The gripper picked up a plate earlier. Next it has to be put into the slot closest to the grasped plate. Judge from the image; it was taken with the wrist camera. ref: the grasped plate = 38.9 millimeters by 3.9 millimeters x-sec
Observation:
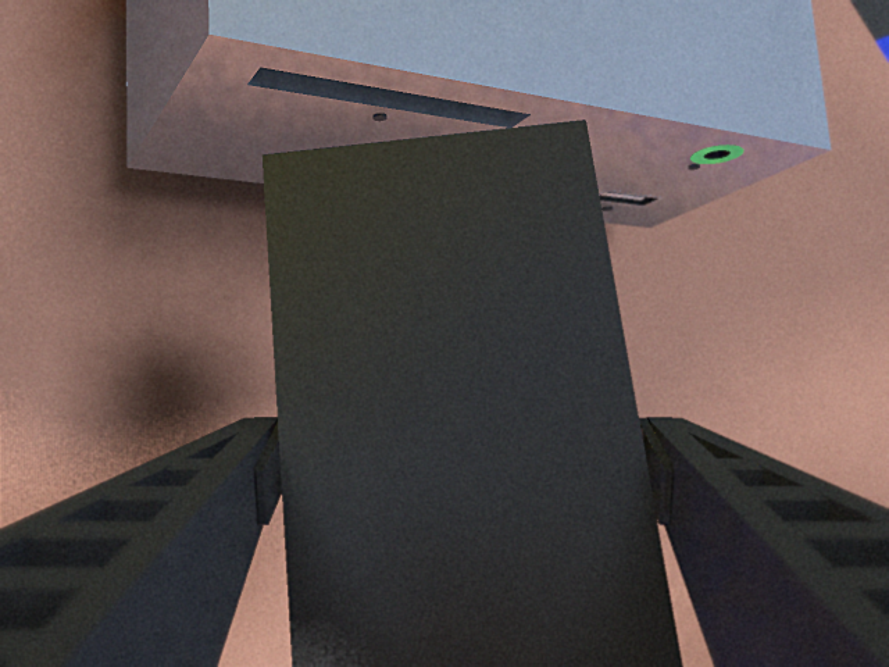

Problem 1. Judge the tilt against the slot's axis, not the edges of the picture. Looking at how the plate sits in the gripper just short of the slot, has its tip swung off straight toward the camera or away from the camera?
Its tip has swung 9° away from the camera.
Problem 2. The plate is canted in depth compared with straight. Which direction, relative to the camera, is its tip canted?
Away from the camera
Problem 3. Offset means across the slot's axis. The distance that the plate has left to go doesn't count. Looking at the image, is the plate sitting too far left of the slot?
No
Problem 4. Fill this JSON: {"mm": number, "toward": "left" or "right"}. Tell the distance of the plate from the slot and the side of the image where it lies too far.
{"mm": 3.3, "toward": "right"}
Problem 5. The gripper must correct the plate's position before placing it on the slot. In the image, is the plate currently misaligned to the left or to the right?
To the right
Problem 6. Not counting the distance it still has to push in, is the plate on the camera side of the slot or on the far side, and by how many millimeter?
On the camera side, 13.6 mm.
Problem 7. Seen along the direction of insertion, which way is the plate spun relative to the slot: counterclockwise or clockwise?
It's spun counterclockwise.
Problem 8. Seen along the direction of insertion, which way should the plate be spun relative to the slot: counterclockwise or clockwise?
It should be spun clockwise.
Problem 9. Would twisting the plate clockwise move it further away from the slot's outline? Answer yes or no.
No
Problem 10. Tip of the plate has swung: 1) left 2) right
1
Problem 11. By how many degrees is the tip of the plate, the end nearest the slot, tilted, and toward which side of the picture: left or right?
3° to the left
